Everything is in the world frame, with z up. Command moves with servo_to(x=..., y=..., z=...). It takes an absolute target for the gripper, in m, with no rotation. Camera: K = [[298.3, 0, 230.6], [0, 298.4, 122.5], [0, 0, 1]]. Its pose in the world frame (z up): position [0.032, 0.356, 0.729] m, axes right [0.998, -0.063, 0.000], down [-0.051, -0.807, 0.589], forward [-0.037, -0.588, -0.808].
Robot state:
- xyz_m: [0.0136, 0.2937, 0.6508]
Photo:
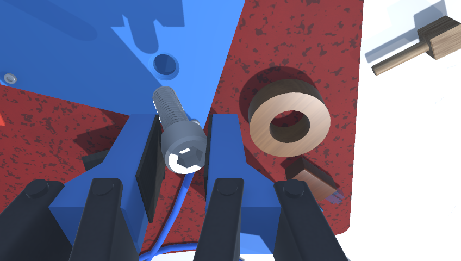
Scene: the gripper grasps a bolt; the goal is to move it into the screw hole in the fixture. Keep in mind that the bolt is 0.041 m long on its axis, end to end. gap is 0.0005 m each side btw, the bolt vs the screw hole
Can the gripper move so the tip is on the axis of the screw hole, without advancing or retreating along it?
servo_to(x=0.0095, y=0.2959, z=0.6508)
